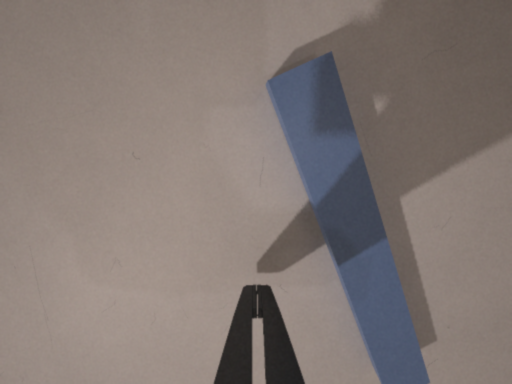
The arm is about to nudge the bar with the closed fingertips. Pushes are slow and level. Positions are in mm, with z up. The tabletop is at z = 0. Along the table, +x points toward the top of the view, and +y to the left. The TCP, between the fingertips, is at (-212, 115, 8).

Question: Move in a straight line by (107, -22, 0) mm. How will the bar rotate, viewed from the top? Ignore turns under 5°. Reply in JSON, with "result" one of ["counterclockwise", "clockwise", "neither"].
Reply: {"result": "clockwise"}

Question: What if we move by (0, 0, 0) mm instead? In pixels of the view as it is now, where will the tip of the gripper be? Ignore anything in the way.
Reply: (257, 288)
